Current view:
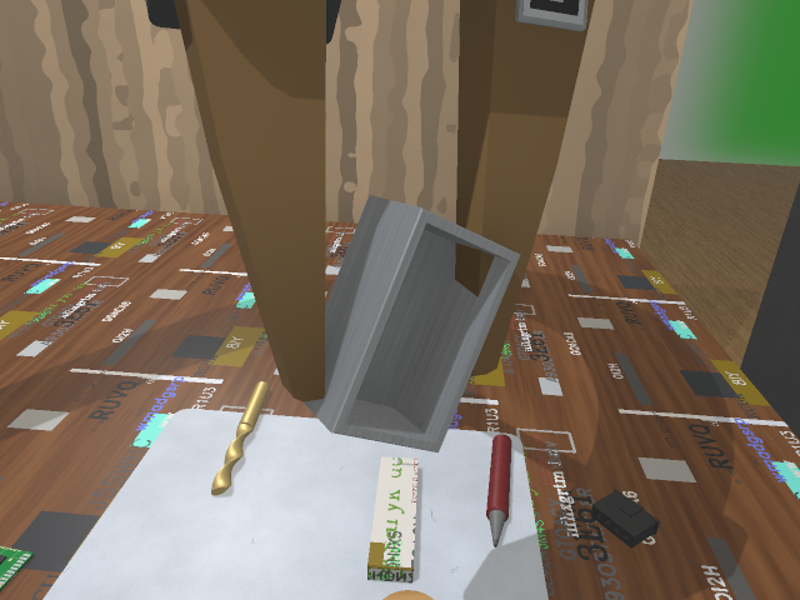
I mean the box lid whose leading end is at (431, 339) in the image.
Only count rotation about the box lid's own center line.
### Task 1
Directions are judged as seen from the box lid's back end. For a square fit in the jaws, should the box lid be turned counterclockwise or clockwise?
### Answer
Clockwise
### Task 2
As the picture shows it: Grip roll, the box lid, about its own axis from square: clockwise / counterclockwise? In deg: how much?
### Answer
Clockwise, 22.2°
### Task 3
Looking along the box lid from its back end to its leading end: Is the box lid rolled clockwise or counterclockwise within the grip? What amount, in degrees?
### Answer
Counterclockwise, 22.2°
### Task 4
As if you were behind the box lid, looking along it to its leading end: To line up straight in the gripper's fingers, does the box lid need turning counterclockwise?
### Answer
No
